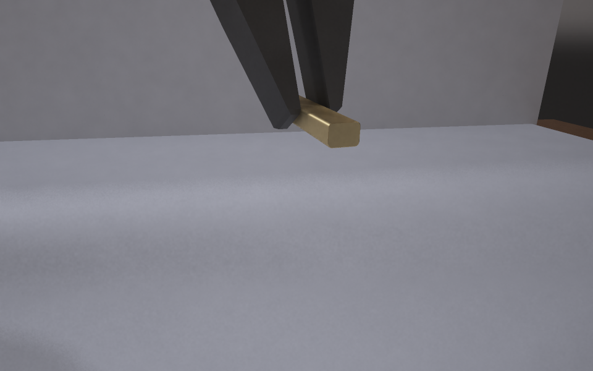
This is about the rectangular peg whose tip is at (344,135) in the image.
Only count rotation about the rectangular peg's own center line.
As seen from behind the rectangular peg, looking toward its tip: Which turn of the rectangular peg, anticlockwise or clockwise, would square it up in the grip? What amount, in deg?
0°
